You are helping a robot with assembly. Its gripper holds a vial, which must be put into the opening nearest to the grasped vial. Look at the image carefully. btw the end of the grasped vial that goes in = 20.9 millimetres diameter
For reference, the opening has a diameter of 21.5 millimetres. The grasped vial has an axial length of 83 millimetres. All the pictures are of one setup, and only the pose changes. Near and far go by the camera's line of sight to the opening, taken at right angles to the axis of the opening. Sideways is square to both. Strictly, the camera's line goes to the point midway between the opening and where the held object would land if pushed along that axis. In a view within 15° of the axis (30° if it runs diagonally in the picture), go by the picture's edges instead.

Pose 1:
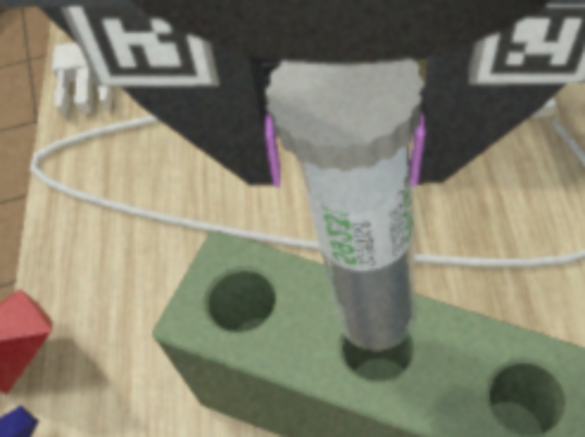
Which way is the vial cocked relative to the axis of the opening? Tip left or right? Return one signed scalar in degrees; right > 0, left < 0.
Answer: 3.1
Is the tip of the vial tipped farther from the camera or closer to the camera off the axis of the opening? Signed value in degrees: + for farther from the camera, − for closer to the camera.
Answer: -1.7
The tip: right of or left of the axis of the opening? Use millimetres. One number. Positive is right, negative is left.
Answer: 0.1

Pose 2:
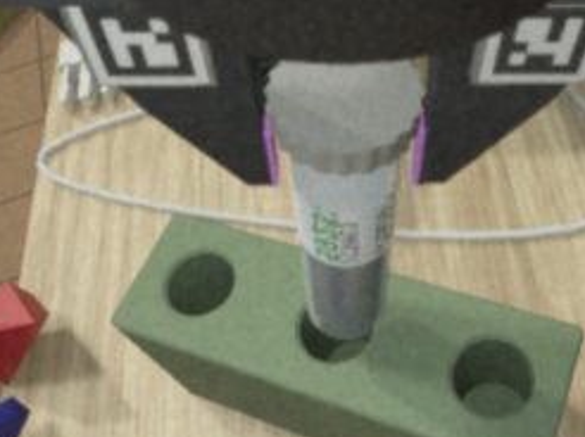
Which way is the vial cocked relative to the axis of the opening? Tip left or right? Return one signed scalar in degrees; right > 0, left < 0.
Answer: -9.0
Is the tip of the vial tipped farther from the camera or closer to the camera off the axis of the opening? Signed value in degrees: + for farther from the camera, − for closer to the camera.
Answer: 4.4
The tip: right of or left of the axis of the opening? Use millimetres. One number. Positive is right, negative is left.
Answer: 5.3

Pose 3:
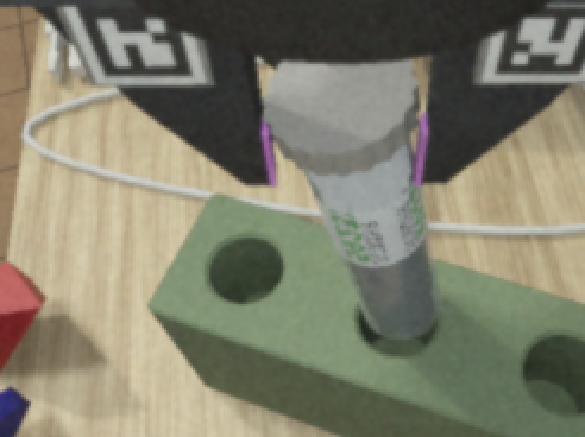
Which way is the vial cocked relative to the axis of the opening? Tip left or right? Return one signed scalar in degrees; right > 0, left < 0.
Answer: 7.4
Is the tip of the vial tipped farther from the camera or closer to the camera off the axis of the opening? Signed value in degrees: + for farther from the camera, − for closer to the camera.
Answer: -0.1
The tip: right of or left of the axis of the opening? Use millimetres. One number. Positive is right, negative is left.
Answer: 1.3

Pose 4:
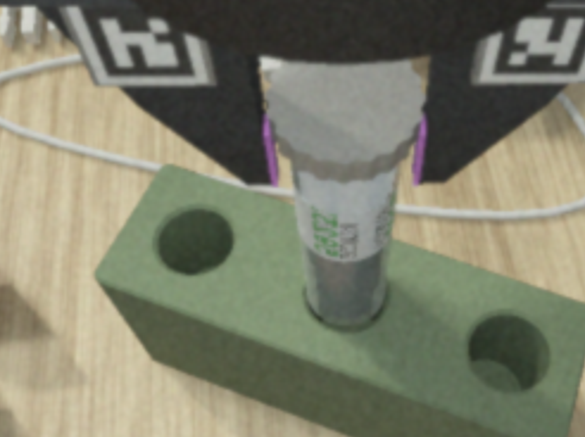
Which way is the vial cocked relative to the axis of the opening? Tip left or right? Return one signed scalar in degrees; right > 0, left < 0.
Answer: -0.2
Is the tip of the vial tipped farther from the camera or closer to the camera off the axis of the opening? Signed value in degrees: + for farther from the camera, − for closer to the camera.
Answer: 3.0
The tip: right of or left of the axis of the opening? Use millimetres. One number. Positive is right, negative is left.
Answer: -0.2

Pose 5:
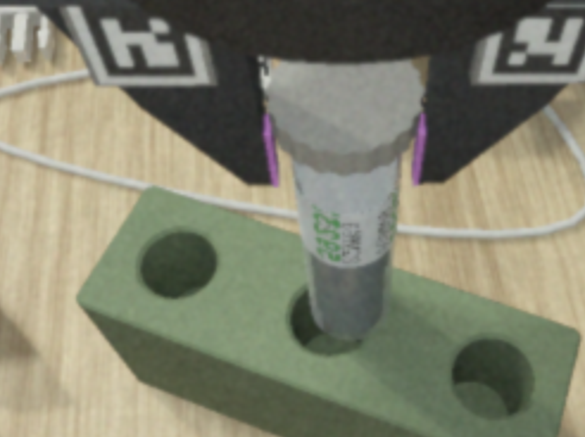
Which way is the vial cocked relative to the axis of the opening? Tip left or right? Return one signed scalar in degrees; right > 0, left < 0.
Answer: 0.7
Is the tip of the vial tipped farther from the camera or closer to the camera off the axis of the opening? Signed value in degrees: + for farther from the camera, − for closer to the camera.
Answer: -0.3
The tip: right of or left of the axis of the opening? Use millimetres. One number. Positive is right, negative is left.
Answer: 5.7

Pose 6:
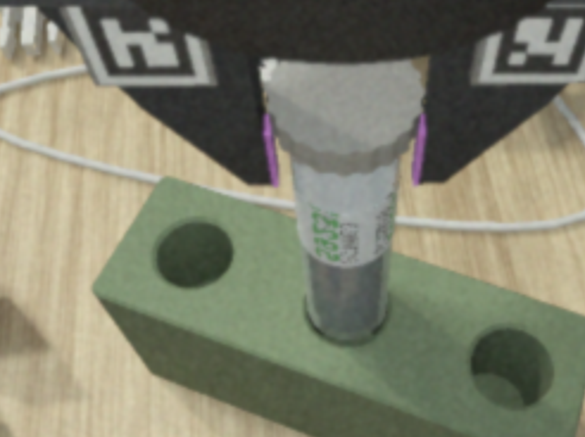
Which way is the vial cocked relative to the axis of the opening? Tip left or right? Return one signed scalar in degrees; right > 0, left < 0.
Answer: 0.0
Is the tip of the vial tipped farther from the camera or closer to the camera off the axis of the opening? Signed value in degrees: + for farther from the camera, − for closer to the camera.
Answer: 0.0
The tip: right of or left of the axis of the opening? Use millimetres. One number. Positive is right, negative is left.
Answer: 0.0
